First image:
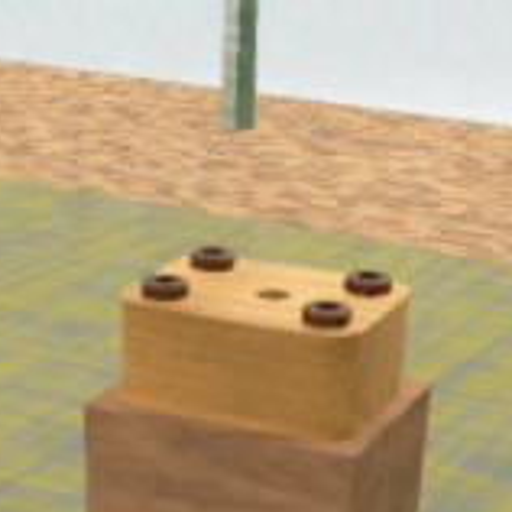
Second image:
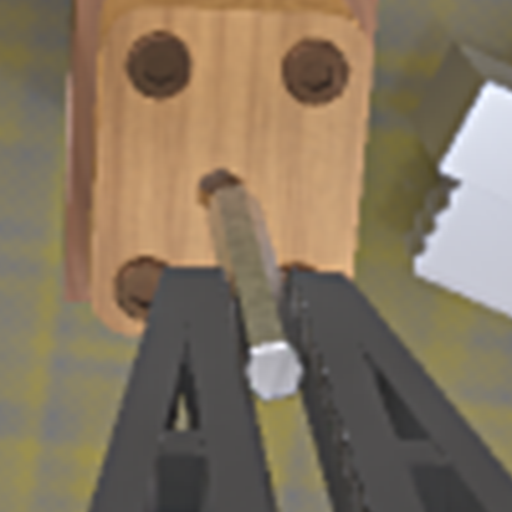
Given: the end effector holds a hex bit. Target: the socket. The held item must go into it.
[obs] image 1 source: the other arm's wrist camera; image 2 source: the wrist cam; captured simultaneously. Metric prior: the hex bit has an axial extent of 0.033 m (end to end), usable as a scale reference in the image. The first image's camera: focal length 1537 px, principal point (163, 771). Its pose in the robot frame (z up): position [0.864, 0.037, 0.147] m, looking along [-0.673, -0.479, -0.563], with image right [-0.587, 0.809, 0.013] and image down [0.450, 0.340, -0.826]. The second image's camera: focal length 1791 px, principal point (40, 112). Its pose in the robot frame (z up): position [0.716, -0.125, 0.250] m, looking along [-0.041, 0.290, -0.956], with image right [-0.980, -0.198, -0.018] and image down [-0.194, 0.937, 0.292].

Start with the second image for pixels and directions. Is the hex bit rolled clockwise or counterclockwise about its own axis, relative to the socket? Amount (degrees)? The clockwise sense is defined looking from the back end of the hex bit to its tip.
Clockwise, 15 degrees
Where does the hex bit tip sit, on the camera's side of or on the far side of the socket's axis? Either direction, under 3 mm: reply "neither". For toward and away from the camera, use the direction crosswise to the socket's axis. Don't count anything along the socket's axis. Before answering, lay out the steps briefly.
The second image: tip at (232, 207), socket at (220, 191)
The first image: tip at (237, 128), socket at (273, 295)
Let g be the gap along the axis, d the offset away from the second image's camera, and s the offset to the right in the second image
s ≈ 0.8 mm
In the second image it looks 1.6 mm out along the axis: 0.34 g + 0.94 d - 0.01 s = 1.6
In the first image it looks 19.9 mm out along the axis: 0.96 g - 0.03 d + 0.29 s = 19.9
Solving: g = 20.3 mm, d = -5.6 mm
So: Camera's side
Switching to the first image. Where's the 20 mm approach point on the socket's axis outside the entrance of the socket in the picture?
(282, 135)
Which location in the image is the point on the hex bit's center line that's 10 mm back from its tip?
(240, 41)
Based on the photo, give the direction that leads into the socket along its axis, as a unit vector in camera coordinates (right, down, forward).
[-0.01, 0.83, 0.56]
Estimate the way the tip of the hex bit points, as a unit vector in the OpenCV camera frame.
[-0.01, 0.83, 0.56]
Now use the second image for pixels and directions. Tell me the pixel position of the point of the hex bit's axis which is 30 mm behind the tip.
(269, 354)
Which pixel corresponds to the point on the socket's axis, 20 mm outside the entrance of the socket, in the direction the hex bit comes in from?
(238, 268)
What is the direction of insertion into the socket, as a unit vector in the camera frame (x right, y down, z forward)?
[0.02, -0.29, 0.96]
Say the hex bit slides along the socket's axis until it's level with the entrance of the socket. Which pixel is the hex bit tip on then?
(215, 135)
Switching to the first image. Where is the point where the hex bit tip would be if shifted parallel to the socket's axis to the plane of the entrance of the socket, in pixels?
(231, 290)
